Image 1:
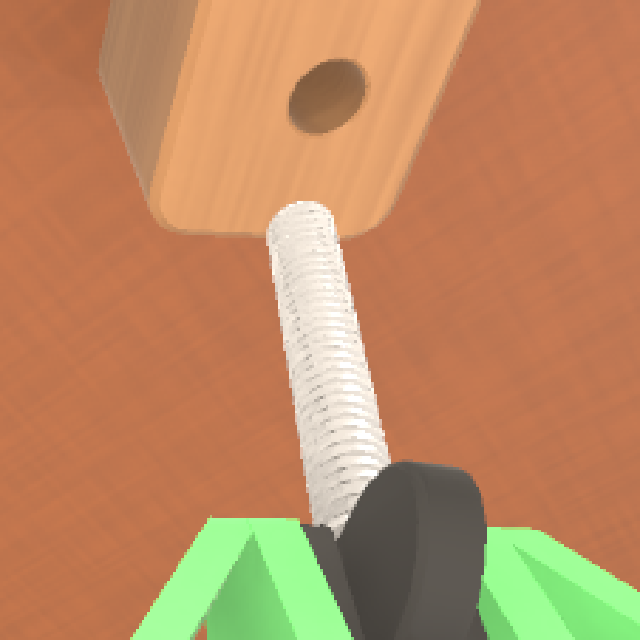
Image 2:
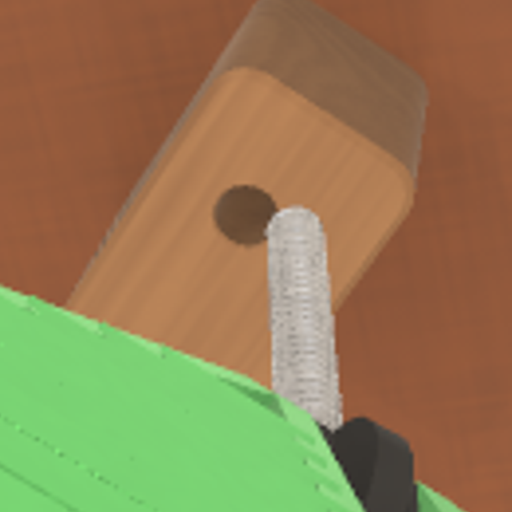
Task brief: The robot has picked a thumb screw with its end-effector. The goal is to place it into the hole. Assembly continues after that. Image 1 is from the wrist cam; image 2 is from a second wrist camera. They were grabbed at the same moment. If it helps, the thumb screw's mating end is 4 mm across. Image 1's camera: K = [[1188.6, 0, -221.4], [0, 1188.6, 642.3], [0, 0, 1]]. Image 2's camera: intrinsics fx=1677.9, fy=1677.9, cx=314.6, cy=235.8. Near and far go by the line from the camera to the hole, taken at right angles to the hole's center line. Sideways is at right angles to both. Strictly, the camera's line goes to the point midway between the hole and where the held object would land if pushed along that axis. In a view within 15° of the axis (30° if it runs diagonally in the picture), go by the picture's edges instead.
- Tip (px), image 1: x=299, y=228
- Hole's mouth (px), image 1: x=327, y=99
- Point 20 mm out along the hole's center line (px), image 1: x=432, y=251
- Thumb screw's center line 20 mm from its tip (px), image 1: x=335, y=410
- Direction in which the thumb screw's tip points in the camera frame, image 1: [0.20, -0.71, 0.67]
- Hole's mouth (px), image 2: x=246, y=216
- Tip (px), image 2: x=295, y=230
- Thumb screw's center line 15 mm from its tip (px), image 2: x=302, y=340
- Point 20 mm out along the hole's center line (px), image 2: x=202, y=330
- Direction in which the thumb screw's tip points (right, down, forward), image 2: [-0.04, -0.45, 0.89]
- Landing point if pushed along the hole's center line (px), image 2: x=308, y=187
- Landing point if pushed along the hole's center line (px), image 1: x=266, y=167
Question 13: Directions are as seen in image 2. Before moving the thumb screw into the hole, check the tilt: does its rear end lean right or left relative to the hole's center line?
Right
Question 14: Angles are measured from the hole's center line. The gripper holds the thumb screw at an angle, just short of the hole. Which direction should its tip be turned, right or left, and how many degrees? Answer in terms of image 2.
Right, 9 degrees
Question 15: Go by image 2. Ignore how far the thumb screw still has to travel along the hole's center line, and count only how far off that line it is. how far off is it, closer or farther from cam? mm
closer, 4 mm
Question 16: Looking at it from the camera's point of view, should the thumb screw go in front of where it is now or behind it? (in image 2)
behind
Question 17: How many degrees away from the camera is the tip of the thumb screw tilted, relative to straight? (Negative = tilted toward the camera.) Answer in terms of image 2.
-2°
